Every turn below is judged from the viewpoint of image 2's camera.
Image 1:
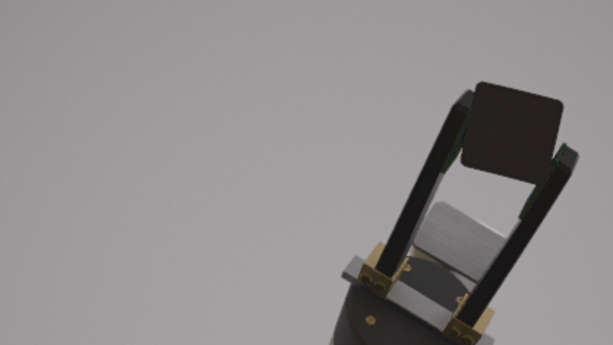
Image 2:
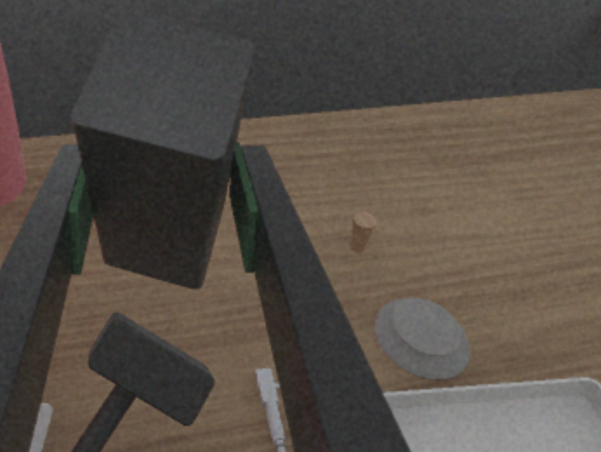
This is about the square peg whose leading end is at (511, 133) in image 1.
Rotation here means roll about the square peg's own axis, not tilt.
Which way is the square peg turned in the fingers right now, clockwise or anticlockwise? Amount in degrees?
clockwise, 17°
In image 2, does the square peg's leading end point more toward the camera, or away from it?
away
